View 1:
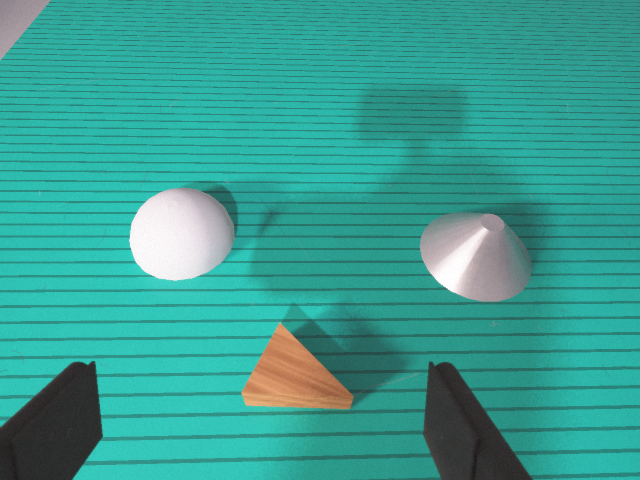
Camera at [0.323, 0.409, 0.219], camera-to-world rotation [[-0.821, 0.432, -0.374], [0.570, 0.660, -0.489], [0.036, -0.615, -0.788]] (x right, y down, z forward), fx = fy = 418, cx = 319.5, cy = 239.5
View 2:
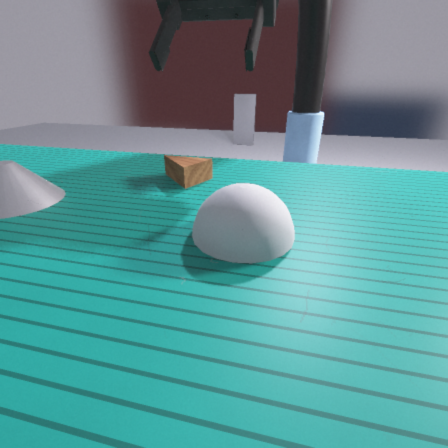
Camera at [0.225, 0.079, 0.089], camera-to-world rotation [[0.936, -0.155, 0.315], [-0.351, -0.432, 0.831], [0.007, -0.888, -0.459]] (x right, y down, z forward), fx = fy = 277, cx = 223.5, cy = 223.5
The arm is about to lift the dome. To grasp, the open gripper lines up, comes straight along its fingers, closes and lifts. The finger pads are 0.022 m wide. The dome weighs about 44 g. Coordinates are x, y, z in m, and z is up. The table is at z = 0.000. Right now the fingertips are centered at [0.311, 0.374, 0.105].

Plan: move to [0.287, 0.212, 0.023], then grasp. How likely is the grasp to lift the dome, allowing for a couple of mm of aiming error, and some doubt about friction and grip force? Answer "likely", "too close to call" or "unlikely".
too close to call

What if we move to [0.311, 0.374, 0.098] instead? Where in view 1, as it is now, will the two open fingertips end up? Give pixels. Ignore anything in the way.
[110, 408] and [419, 407]

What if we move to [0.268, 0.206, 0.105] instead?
[81, 62] and [255, 67]
